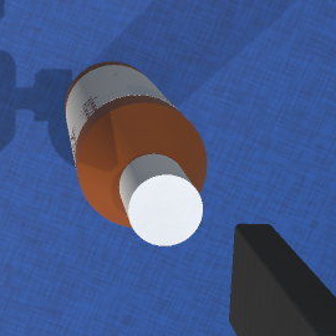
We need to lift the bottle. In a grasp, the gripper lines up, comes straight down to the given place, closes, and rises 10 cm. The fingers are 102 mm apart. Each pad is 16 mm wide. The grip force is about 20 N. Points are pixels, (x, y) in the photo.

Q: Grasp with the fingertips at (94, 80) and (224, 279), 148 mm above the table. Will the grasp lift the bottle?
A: Yes
